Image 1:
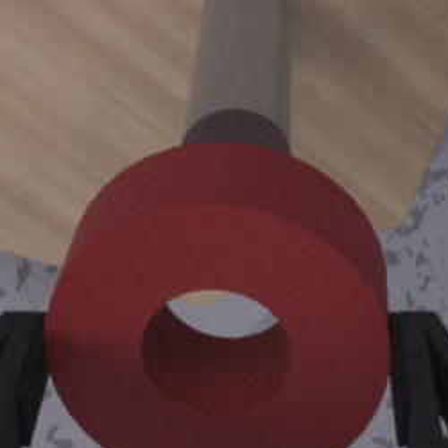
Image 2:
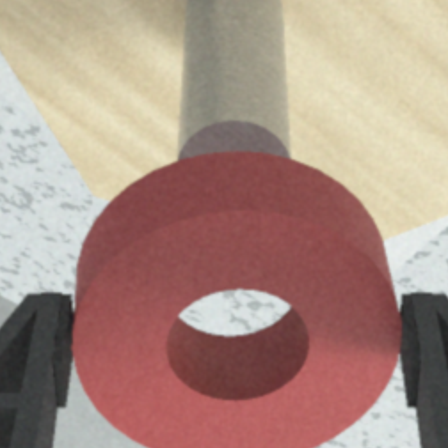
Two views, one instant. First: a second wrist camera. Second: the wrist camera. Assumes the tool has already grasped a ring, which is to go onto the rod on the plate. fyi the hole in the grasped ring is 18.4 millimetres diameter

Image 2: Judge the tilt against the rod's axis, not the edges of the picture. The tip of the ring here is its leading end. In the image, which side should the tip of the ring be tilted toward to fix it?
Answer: Right
